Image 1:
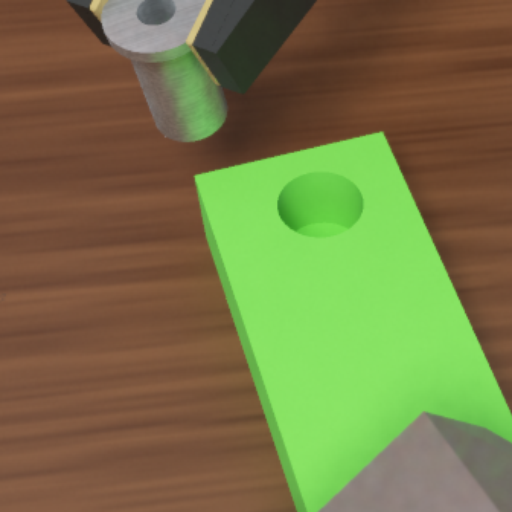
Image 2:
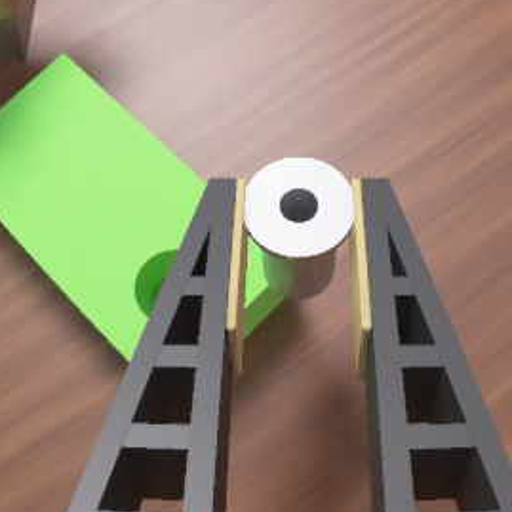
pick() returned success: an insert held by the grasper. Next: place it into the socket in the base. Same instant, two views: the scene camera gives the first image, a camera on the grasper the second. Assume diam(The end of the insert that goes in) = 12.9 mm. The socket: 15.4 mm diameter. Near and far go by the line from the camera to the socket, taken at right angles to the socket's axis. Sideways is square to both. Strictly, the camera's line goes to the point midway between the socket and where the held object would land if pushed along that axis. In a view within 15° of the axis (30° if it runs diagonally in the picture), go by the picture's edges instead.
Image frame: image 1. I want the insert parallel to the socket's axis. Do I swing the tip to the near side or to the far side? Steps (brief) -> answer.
If it were straight, the insert would be seen about 47° from end-on
It's seen about 44° from end-on
Its top leans 47 - 44 = 3° to the near side, so its tip points to the far side
Answer: near side
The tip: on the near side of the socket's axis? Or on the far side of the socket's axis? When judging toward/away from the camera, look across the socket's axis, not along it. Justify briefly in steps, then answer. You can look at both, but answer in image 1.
Image 1: tip at (191, 112), socket at (320, 204)
Image 2: tip at (298, 266), socket at (172, 287)
Let g be the gap along the axis, d the offset away from image 1's camera, and s the offset to the right in image 1
s ≈ -20.6 mm
In image 1 it looks 16.5 mm out along the axis: 0.67 g + 0.74 d + 0.06 s = 16.5
In image 2 it looks -9.7 mm out along the axis: 0.34 g - 0.94 d - 0.01 s = -9.7
Solving: g = 10.6 mm, d = 14.4 mm
Answer: far side
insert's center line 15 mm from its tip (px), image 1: (169, 48)
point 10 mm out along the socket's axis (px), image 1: (318, 163)
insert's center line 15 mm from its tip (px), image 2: (298, 228)
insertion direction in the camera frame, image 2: [0.05, 0.39, 0.92]
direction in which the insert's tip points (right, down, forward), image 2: [0.00, 0.49, 0.87]
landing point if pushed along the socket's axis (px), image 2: (301, 283)
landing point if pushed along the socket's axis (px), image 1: (199, 156)
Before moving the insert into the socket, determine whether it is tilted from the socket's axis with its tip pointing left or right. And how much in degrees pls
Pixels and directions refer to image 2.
5° left
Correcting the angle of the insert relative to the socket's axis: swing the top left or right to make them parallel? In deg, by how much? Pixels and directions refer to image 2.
5° left
